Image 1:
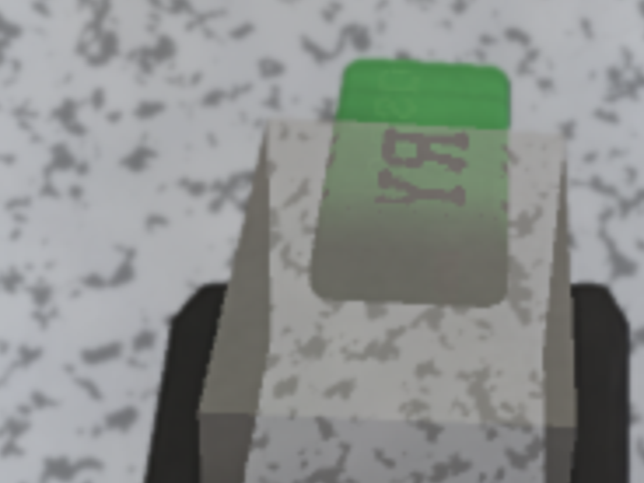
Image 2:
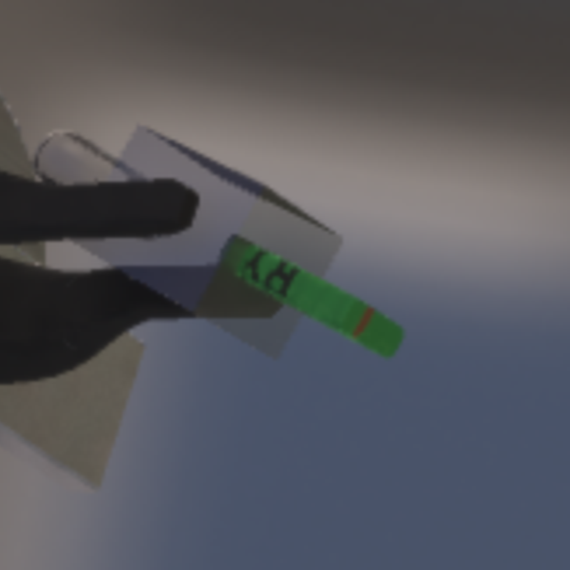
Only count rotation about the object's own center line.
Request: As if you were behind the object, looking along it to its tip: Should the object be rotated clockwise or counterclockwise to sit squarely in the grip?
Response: counterclockwise
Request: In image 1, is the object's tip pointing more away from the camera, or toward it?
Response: away
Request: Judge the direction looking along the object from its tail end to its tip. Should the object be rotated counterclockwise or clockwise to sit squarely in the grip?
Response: counterclockwise
